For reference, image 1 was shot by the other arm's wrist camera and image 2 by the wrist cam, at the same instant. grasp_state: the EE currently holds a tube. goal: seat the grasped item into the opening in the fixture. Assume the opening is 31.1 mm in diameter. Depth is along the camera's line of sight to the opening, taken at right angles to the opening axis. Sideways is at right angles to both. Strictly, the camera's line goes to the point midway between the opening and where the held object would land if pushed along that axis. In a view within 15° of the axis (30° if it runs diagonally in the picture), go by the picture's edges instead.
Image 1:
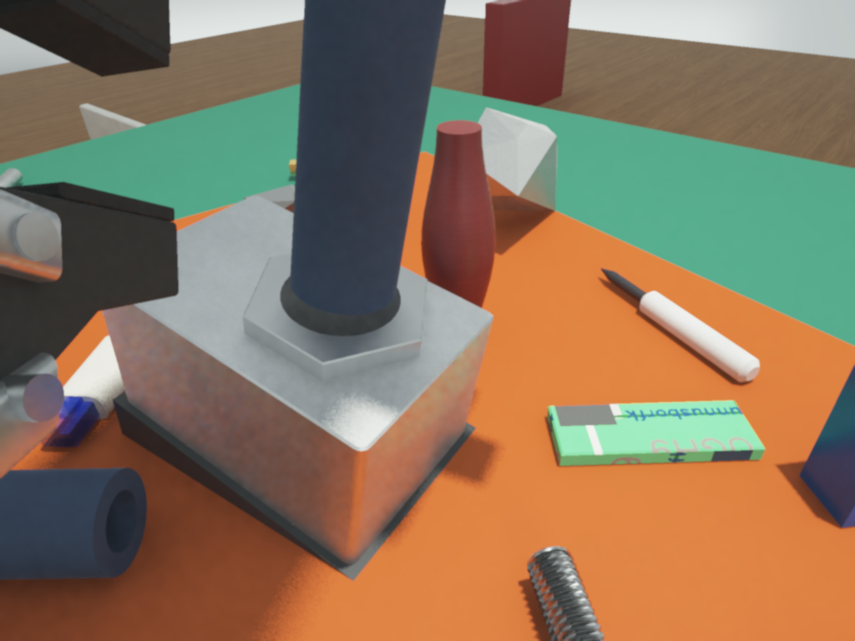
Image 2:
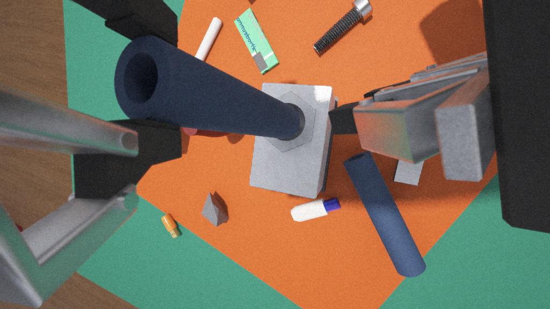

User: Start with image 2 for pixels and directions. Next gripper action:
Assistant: Tilt the tube's rear end 3° toward the top of the picture and 6° nearer to the camera, pivoting on its tip. Then slide it straight in.
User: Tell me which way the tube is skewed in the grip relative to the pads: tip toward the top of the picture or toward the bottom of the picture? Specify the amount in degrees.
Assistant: 0°
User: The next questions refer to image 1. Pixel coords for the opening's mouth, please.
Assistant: (341, 295)
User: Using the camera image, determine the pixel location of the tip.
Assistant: (343, 284)
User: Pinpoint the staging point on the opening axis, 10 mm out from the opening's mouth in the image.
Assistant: (342, 264)
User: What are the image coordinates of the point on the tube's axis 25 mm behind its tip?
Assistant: (353, 195)
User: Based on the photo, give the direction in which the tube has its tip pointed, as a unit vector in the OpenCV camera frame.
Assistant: [-0.17, 0.81, 0.57]
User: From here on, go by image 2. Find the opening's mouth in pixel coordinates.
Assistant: (286, 122)
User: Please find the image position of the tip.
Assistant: (283, 122)
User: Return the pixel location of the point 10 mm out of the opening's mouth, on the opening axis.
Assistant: (283, 120)
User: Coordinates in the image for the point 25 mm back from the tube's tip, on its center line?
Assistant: (270, 118)
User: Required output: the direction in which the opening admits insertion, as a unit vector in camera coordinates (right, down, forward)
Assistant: [0.30, -0.02, 0.95]
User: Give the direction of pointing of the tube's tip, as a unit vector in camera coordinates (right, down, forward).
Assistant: [0.40, -0.02, 0.92]
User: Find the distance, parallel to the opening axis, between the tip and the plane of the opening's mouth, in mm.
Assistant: 2.7 mm
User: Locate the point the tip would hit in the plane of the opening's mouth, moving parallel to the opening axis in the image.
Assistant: (284, 122)
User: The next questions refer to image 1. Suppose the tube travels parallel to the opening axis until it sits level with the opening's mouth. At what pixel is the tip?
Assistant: (343, 292)
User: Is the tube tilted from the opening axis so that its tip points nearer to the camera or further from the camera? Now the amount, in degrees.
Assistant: 5° nearer
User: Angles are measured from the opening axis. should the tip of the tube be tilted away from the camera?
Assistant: yes
